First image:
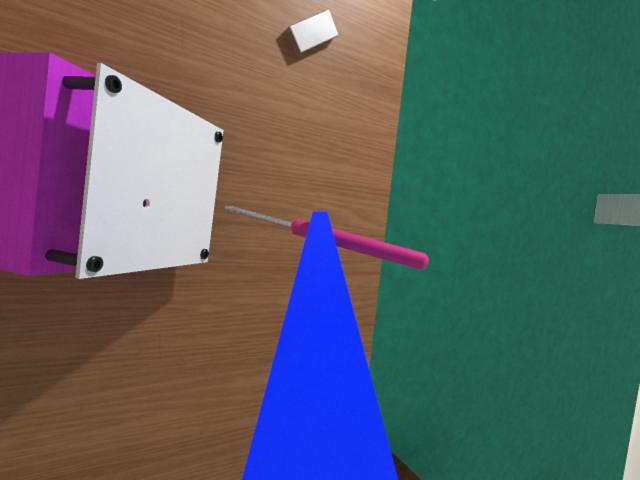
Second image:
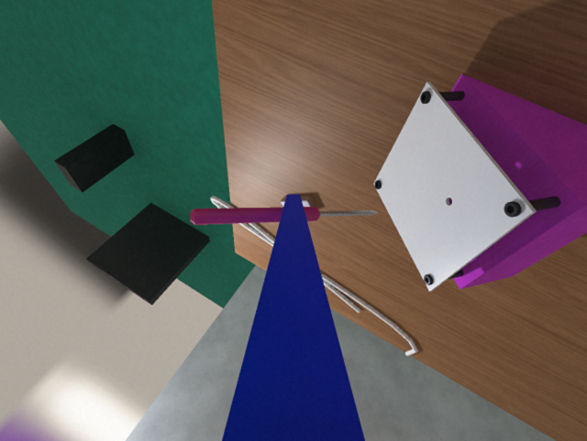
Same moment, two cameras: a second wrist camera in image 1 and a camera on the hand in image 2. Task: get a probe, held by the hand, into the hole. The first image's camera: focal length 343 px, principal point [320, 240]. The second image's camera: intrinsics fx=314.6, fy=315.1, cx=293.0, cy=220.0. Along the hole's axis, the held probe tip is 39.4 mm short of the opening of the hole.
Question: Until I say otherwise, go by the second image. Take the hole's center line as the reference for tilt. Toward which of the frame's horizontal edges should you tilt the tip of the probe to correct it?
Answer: Toward the top edge
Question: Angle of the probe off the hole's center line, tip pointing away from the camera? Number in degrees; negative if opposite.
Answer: +4
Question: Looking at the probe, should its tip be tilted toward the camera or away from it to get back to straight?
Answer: toward
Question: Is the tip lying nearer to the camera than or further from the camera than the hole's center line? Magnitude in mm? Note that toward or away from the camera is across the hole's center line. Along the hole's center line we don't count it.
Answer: 4 mm further
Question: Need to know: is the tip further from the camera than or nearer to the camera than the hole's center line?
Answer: Further
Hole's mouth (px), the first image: [146, 203]
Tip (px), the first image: [224, 207]
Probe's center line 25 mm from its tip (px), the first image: [276, 221]
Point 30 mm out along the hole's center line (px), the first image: [202, 211]
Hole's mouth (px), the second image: [448, 201]
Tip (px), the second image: [377, 212]
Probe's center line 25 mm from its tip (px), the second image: [332, 213]
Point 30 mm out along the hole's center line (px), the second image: [398, 209]
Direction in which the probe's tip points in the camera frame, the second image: [0.94, -0.03, 0.33]
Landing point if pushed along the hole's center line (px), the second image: [443, 202]
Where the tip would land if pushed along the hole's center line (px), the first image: [150, 197]
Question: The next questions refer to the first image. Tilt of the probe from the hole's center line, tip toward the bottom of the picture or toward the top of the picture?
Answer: Up
